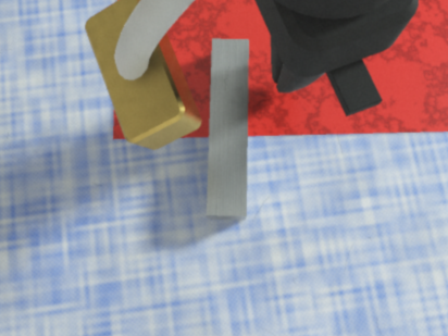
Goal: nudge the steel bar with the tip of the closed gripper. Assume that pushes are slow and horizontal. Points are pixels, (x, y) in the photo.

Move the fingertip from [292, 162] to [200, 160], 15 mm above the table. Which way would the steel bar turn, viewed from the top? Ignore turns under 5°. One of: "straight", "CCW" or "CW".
CW
